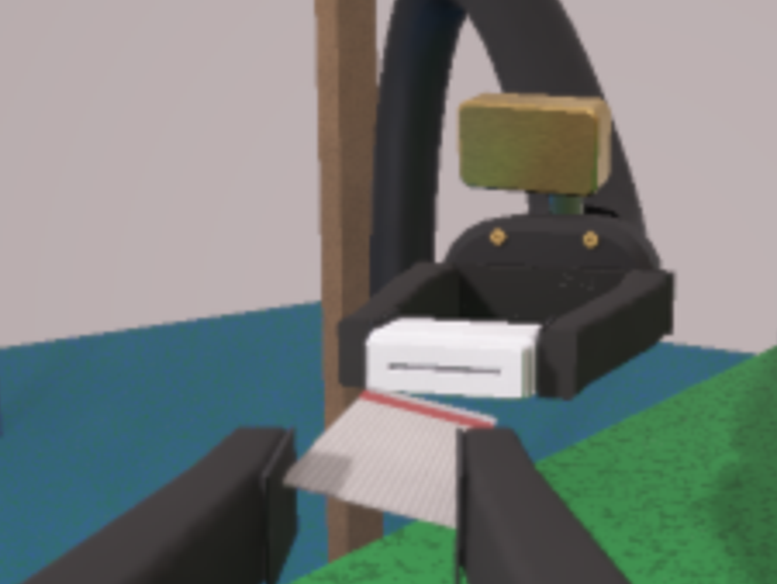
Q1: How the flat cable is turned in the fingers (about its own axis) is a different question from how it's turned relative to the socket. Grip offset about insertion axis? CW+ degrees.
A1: +13°

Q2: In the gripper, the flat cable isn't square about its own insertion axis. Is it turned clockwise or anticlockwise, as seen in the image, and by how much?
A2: clockwise, 13°

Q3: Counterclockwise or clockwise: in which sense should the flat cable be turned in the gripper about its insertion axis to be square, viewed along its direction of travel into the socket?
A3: Counterclockwise

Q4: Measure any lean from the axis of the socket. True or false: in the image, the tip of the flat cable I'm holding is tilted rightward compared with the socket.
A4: False

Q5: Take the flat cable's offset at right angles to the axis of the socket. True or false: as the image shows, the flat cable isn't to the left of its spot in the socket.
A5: True

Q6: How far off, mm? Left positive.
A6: -6 mm

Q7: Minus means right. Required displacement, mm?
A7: 6 mm

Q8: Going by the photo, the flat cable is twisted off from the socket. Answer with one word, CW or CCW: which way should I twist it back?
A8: CCW

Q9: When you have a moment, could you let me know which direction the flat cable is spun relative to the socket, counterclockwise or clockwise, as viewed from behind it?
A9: Clockwise

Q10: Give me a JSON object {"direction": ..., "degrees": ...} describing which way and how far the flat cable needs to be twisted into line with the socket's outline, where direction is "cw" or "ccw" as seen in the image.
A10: {"direction": "ccw", "degrees": 14}

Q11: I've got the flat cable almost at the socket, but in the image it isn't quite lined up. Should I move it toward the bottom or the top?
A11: top

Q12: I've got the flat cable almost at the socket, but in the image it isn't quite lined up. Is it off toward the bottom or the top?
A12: bottom
